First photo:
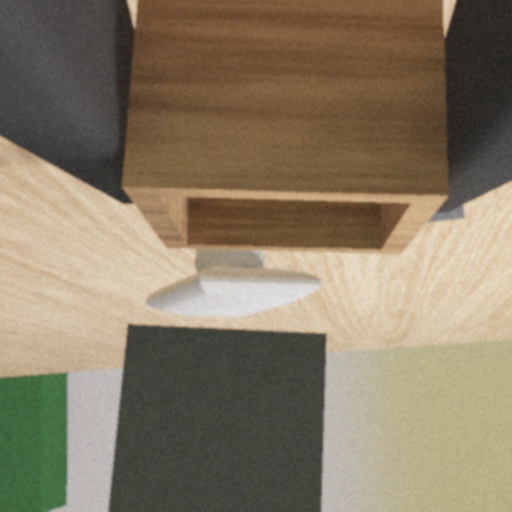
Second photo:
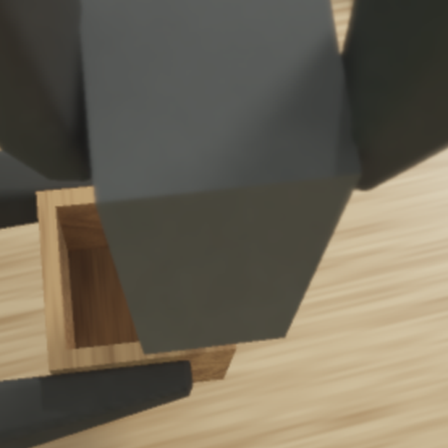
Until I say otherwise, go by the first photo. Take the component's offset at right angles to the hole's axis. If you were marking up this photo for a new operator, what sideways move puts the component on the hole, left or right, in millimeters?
Right, 6.8 mm
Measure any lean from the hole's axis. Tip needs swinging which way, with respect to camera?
Toward the camera.
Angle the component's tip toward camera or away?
toward
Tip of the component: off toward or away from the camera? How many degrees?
Away, 3°
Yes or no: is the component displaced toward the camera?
No
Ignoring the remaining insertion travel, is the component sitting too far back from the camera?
Yes.
